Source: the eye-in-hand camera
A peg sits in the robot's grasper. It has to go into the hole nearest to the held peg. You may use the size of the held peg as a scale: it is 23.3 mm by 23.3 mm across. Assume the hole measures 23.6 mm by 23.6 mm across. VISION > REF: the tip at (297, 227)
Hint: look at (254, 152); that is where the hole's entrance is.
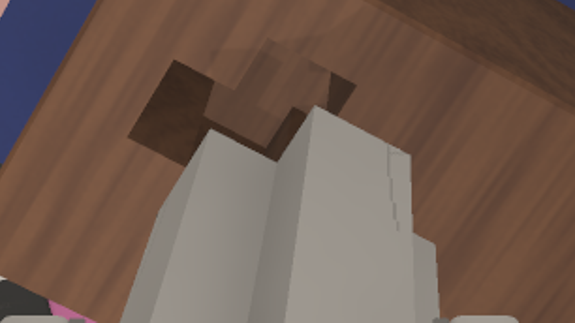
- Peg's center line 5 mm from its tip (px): (292, 267)
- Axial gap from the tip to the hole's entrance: 10.0 mm
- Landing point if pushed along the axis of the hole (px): (307, 159)
